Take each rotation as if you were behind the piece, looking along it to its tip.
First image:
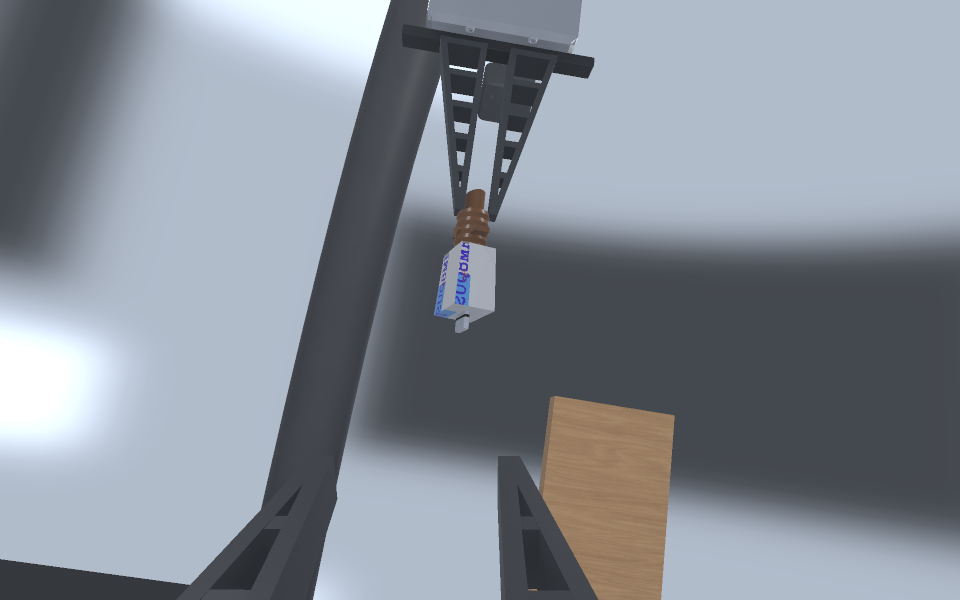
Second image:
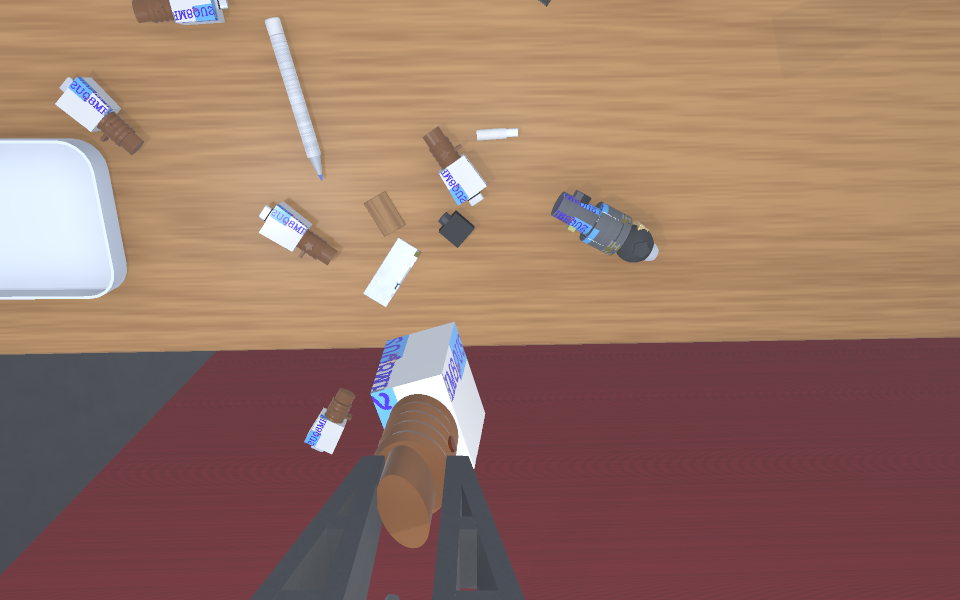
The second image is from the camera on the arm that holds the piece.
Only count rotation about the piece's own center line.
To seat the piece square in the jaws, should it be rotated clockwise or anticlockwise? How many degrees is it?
17.1 degrees clockwise
